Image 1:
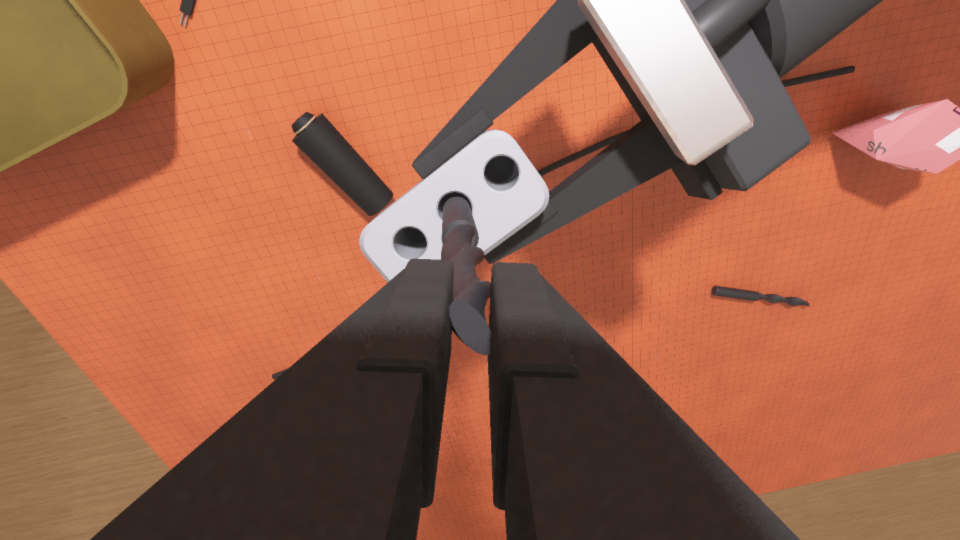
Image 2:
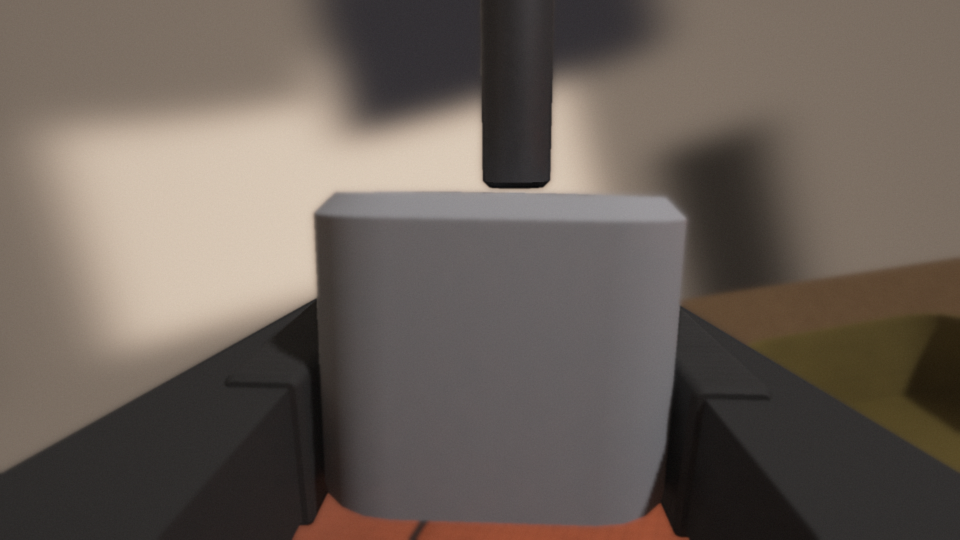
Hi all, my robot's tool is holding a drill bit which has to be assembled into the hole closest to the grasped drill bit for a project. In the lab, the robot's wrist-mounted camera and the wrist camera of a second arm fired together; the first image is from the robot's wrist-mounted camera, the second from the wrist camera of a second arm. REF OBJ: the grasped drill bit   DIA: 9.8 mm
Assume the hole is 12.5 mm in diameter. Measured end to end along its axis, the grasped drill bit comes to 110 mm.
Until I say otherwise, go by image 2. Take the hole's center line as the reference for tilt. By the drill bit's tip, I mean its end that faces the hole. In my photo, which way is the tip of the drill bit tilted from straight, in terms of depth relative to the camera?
Away from the camera

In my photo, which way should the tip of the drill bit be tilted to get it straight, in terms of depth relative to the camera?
Toward the camera

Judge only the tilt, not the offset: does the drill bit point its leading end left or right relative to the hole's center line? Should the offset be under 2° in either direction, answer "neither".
neither
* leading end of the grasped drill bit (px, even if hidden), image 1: (456, 210)
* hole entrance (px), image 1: (454, 209)
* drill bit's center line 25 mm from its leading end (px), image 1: (458, 222)
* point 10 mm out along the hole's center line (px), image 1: (453, 214)
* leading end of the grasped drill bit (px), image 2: (516, 187)
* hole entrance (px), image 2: (519, 193)
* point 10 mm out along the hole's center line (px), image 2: (520, 121)
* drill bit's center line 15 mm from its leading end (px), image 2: (516, 75)
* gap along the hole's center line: 0.07 cm
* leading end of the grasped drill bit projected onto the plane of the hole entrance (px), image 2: (516, 193)
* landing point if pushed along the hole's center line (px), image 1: (456, 209)

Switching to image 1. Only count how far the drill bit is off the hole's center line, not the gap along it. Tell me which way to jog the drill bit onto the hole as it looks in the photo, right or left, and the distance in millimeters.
Left, 0.7 millimeters
